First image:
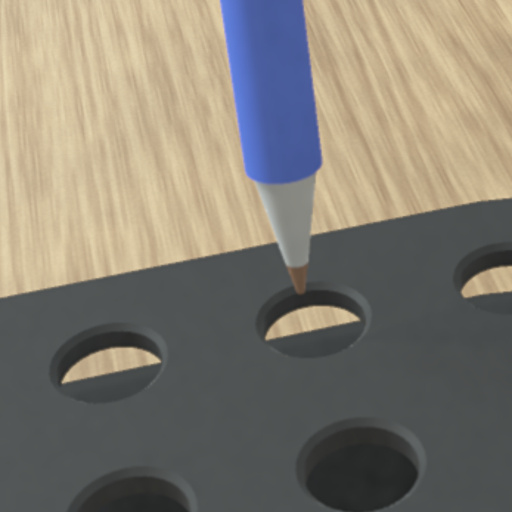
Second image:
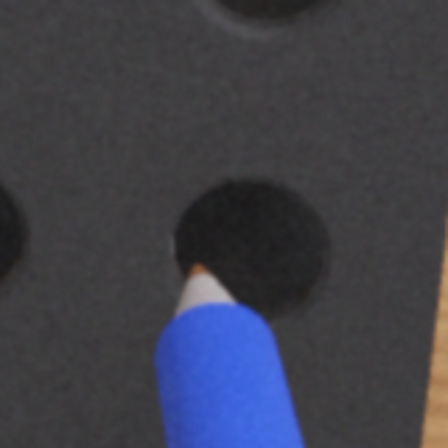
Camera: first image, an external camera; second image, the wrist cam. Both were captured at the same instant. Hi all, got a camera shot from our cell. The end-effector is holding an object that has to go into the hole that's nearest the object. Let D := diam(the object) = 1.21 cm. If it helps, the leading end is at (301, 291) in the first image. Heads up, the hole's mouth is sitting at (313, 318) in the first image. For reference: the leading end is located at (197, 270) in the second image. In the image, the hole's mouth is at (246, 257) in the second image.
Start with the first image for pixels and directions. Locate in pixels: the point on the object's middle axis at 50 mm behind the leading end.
(261, 3)
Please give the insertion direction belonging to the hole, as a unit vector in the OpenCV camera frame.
[0.07, 0.84, 0.54]
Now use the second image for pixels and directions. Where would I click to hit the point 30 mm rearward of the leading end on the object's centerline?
(222, 388)
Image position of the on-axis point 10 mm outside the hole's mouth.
(245, 290)
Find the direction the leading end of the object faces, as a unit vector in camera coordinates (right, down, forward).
[-0.11, -0.54, 0.84]
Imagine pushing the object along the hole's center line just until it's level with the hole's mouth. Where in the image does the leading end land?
(201, 236)
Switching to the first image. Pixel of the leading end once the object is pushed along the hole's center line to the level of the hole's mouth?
(307, 341)
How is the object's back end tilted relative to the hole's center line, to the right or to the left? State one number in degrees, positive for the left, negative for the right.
1
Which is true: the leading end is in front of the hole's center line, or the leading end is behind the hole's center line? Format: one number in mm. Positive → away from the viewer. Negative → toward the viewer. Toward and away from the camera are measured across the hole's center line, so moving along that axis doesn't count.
-5.6
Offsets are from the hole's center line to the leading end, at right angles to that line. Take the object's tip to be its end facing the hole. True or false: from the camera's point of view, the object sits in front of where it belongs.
True
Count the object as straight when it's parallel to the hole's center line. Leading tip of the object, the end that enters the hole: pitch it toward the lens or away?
Away
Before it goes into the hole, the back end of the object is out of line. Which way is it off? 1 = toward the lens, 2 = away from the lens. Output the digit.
2
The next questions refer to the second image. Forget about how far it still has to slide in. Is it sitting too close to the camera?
Yes
